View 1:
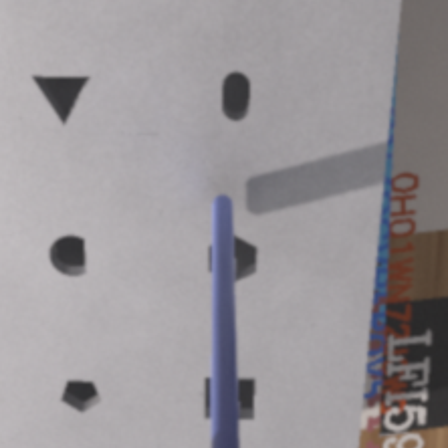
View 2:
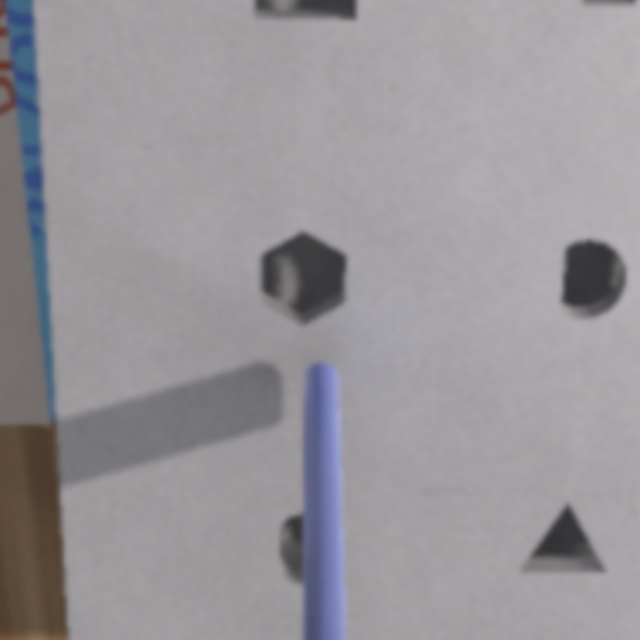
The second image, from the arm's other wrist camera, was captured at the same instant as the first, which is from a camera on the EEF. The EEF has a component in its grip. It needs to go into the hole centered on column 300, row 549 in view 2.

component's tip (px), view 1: (222, 214)
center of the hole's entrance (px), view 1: (236, 96)
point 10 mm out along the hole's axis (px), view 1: (235, 121)
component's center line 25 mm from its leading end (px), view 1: (223, 285)
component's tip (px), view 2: (321, 395)
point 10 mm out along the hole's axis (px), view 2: (302, 593)
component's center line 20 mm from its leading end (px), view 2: (322, 487)
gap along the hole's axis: 4.1 mm
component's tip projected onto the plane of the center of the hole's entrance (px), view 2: (320, 380)
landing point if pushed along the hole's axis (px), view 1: (223, 203)

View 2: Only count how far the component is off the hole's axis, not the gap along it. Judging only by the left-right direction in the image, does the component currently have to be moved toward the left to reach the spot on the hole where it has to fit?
Yes

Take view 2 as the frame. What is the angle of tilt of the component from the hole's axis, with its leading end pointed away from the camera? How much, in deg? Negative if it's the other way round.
-2

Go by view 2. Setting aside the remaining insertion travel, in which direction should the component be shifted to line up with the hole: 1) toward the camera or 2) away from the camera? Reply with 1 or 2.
2

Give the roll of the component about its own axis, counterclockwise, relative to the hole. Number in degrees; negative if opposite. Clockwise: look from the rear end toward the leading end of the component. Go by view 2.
1

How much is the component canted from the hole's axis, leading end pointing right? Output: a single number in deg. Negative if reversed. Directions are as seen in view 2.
1

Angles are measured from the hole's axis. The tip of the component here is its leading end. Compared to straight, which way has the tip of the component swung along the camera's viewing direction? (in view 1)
Away from the camera
